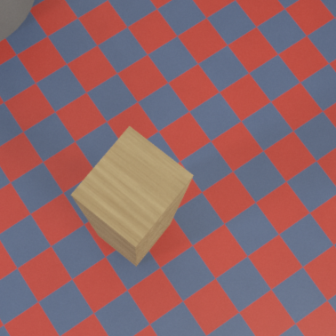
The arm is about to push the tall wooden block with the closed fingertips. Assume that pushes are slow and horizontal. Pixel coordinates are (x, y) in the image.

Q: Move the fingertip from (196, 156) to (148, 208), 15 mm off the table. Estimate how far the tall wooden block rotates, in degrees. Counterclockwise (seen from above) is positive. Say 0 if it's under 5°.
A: 0
